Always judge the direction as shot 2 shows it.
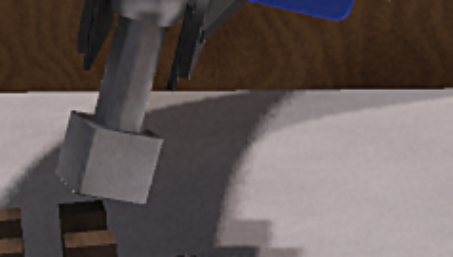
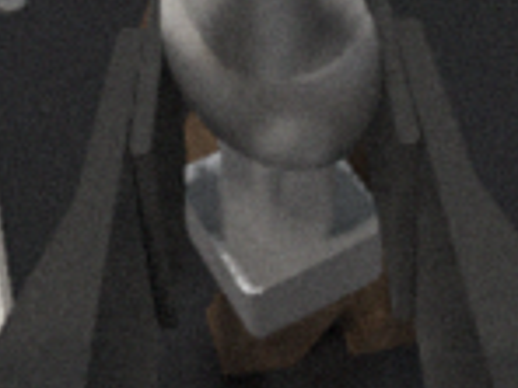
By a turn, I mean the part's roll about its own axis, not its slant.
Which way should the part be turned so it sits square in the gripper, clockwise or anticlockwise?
Clockwise

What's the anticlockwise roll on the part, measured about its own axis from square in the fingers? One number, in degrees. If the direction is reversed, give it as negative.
27

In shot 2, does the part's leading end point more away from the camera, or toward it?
Away
